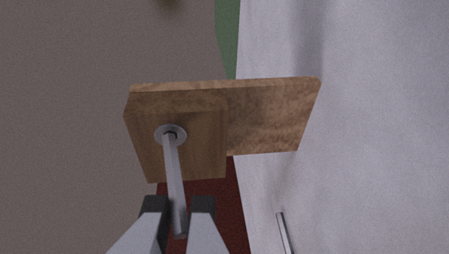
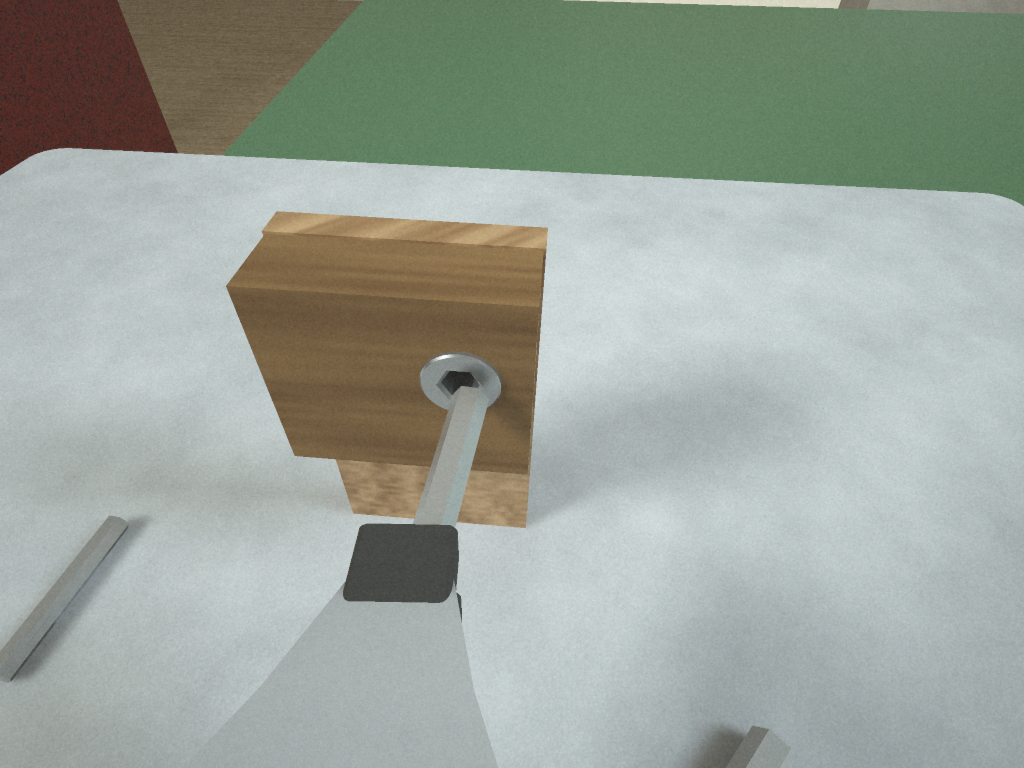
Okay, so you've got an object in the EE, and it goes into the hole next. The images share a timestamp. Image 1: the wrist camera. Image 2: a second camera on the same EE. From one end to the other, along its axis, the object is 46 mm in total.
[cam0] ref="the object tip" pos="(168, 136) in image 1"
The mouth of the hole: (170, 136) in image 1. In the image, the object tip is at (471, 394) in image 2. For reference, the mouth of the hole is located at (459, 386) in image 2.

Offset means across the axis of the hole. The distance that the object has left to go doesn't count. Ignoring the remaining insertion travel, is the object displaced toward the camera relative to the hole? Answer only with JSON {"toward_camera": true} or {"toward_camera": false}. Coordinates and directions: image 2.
{"toward_camera": true}

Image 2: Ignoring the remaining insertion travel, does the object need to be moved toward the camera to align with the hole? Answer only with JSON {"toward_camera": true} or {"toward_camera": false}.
{"toward_camera": false}

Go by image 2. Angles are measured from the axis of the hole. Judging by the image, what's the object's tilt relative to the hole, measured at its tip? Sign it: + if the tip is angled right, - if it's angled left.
5°

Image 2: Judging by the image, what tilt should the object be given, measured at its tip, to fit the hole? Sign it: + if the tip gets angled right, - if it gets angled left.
-5°

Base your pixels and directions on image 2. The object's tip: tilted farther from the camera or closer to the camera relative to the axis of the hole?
Closer
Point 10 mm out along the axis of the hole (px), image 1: (169, 152)
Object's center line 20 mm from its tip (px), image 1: (173, 172)
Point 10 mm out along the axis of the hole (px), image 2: (451, 425)
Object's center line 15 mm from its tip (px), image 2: (451, 464)
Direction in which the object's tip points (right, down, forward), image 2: [0.19, -0.79, 0.59]
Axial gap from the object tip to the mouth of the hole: 2 mm
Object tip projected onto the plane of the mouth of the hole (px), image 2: (473, 386)
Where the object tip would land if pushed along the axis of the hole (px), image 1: (169, 133)

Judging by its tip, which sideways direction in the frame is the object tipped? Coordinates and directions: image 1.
Left

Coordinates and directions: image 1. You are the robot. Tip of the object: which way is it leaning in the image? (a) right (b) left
b
